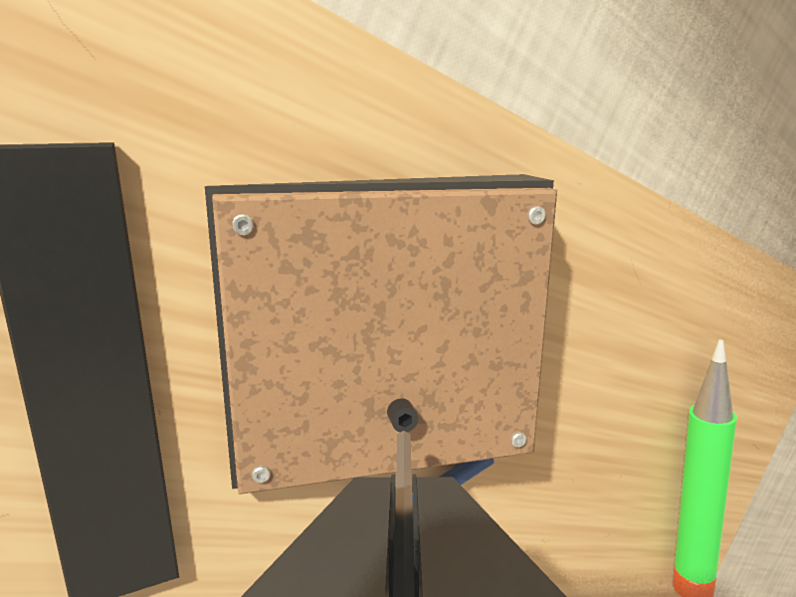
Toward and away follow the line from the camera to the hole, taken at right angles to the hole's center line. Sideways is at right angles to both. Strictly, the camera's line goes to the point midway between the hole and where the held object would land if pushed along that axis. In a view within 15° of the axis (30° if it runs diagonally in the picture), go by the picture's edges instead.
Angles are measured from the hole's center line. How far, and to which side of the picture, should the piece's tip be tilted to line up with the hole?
11° to the left

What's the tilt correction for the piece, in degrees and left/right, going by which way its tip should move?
11° left

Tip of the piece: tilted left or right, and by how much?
Right by 11°

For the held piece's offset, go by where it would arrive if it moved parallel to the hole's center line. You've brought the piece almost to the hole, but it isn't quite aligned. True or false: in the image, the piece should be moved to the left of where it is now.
False

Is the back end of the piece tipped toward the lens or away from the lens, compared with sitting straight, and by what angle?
Toward the lens, 11°

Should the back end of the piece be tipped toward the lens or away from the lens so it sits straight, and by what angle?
Away from the lens, 11°

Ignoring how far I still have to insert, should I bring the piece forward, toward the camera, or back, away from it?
I should bring it back.

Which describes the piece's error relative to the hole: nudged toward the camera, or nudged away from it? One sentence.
It's nudged toward the camera.

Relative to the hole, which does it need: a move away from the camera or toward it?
away
